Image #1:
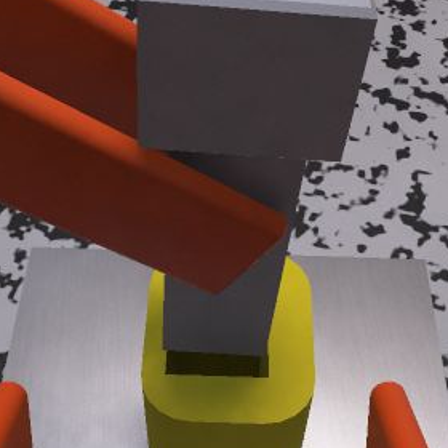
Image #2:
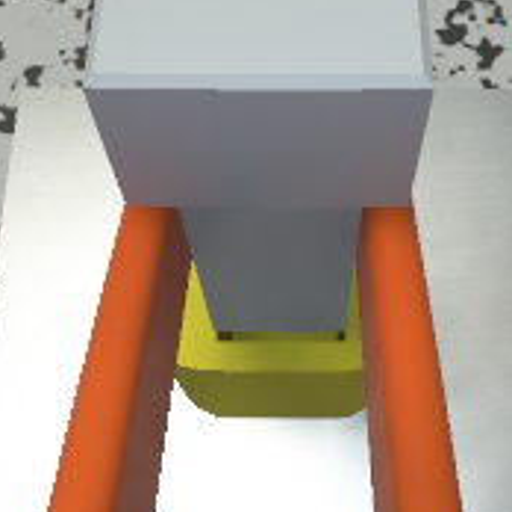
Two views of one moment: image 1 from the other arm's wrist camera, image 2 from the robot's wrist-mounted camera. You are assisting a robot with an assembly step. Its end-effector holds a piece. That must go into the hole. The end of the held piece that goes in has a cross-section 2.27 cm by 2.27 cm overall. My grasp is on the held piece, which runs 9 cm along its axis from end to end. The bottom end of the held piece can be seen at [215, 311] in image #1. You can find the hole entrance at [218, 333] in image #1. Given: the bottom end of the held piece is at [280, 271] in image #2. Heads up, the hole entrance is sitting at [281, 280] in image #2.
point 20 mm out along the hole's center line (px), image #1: [219, 281]
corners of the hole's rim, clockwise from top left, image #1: [171, 291], [267, 294], [268, 377], [165, 374]
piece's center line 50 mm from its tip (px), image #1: [233, 149]
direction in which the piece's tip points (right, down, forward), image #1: [-0.07, 0.62, 0.78]
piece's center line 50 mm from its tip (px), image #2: [271, 139]
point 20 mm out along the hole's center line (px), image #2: [278, 246]
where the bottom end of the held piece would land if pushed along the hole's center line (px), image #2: [281, 285]
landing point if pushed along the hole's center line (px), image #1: [214, 332]

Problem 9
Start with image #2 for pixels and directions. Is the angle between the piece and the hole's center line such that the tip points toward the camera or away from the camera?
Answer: toward

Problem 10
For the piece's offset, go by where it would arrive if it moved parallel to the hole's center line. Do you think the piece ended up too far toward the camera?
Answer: Yes

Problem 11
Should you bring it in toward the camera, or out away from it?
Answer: Out away from it

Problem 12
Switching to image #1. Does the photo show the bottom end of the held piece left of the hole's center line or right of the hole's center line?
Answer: left
